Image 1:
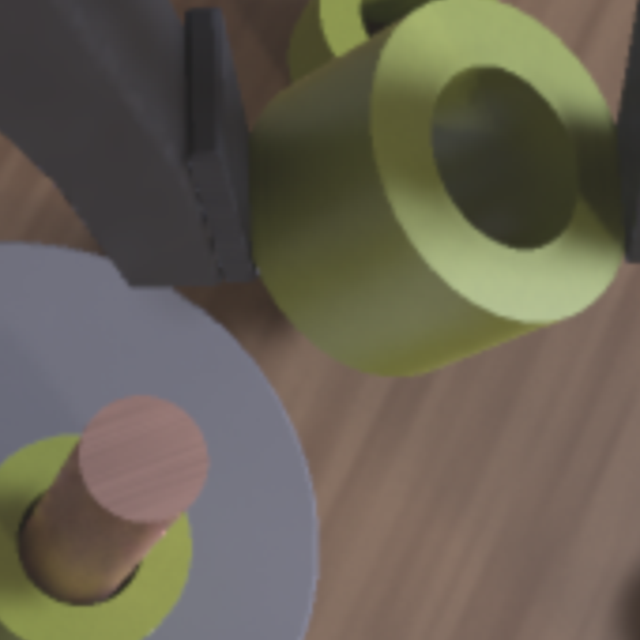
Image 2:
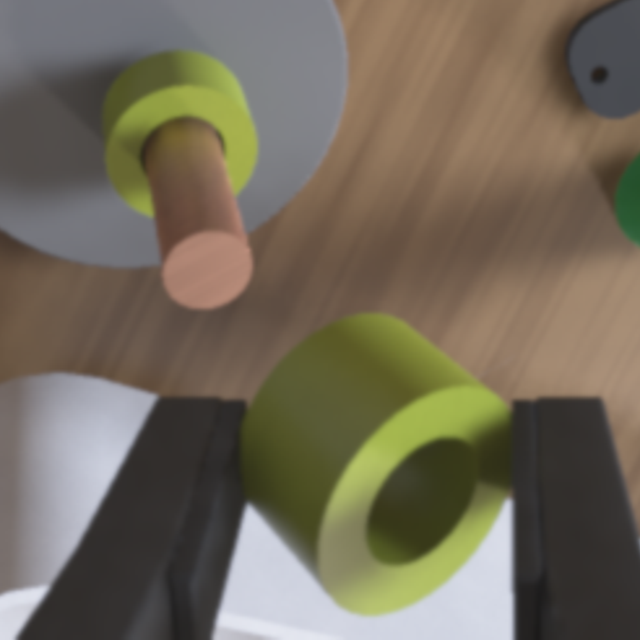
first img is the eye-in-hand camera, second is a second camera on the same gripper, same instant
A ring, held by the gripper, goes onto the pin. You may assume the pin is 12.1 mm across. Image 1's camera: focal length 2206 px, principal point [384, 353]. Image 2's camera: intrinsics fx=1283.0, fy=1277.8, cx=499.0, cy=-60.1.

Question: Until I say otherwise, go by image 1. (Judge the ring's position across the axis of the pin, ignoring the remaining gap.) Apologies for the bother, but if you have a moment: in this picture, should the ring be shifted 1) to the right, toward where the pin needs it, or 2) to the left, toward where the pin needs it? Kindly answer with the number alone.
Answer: 2

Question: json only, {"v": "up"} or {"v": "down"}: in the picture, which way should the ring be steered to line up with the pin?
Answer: {"v": "down"}

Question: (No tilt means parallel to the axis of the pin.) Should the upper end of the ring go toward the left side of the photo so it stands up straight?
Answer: Yes

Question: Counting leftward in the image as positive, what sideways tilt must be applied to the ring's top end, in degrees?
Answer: 21°

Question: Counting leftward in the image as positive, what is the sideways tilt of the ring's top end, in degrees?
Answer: -21°
